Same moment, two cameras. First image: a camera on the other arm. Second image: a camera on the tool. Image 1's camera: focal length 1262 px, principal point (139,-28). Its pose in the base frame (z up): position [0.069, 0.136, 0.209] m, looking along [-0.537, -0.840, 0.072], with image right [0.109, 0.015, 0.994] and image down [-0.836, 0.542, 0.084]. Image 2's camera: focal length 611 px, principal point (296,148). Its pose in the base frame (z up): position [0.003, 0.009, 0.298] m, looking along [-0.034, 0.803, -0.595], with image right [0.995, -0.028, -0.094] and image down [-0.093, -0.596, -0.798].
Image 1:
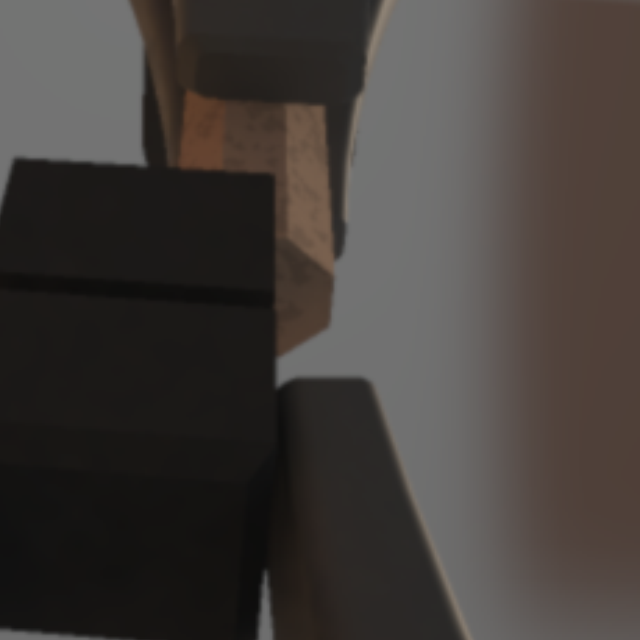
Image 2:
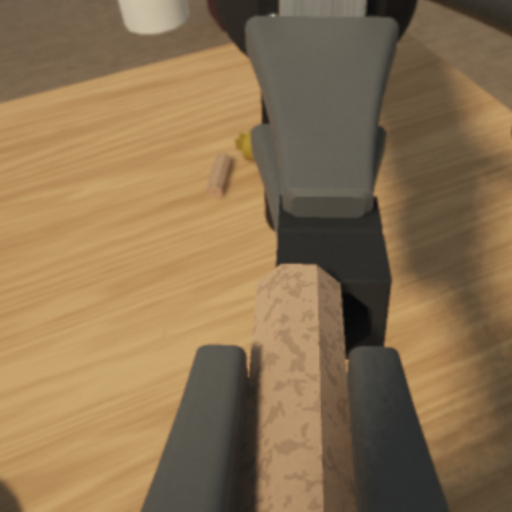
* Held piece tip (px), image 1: (250,297)
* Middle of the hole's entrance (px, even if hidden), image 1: (142,258)
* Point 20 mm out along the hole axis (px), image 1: (162,95)
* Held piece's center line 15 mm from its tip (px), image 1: (252,170)
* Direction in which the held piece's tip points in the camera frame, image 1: [-0.09, 0.51, -0.86]
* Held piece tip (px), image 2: (298,295)
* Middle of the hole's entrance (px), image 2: (331,322)
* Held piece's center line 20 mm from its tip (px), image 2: (297,413)
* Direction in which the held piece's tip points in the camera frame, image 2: [0.01, -0.51, 0.86]
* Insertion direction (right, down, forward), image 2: [0.01, -0.51, 0.86]
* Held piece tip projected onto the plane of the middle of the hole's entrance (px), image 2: (298,284)
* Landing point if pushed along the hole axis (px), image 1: (250,320)

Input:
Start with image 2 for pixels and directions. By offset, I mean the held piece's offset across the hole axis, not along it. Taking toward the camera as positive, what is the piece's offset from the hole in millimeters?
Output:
8.2 mm

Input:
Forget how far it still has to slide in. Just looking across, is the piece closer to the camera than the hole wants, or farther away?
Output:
closer

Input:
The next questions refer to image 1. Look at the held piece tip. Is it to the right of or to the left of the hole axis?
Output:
Right

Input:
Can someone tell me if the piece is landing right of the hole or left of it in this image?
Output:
It's landing right of it.

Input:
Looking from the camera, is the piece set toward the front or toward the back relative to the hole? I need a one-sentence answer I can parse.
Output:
It is set toward the back.
